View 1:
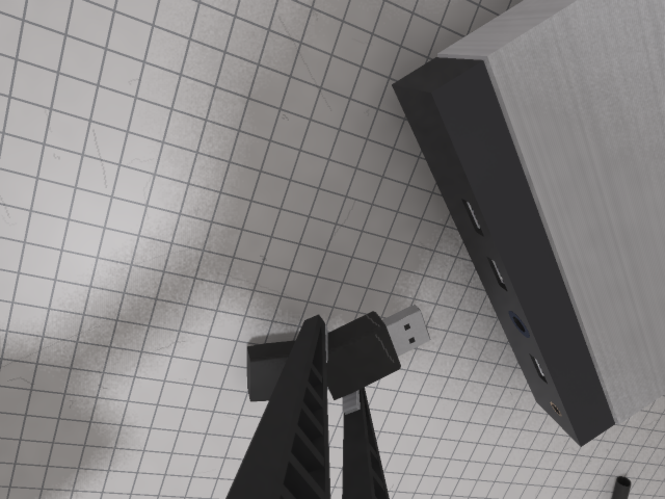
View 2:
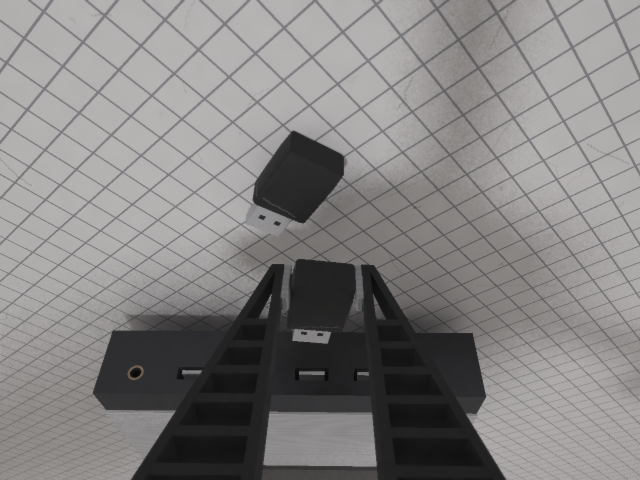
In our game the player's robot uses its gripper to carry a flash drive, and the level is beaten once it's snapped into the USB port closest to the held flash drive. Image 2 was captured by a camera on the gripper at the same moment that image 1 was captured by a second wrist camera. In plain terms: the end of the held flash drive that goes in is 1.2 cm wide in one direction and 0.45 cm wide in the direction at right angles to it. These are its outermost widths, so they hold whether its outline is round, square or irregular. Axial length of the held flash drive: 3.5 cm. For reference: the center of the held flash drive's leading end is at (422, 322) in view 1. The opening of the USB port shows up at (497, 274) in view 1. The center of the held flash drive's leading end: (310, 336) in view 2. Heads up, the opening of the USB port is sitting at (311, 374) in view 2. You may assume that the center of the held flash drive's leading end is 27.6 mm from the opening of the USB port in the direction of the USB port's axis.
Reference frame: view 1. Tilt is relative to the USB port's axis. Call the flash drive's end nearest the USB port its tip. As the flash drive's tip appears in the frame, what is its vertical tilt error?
Tip tilted down

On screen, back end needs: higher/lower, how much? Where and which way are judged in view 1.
Lower, 6°

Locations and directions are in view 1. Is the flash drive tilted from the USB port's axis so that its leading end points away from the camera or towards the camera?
Away

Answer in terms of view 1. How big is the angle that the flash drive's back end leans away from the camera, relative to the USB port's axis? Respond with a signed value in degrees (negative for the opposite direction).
-5

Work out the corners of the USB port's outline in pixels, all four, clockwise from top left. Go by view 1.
(486, 255), (495, 261), (508, 292), (499, 285)

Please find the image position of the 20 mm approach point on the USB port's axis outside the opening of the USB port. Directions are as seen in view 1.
(443, 308)

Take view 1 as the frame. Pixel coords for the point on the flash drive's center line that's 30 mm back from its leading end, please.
(335, 365)

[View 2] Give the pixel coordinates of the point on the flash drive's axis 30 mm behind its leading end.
(323, 284)

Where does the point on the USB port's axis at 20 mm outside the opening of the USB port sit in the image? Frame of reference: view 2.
(310, 347)

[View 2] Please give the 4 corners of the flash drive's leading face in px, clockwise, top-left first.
(292, 329), (328, 332), (327, 344), (291, 341)

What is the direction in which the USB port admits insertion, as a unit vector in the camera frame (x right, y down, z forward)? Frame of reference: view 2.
[0.01, 0.66, 0.75]

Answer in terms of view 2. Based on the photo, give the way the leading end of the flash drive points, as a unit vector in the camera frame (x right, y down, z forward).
[-0.14, 0.64, 0.75]

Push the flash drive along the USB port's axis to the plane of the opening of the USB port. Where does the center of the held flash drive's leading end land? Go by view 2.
(311, 374)

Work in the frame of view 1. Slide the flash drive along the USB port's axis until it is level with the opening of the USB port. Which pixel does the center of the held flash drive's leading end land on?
(497, 274)
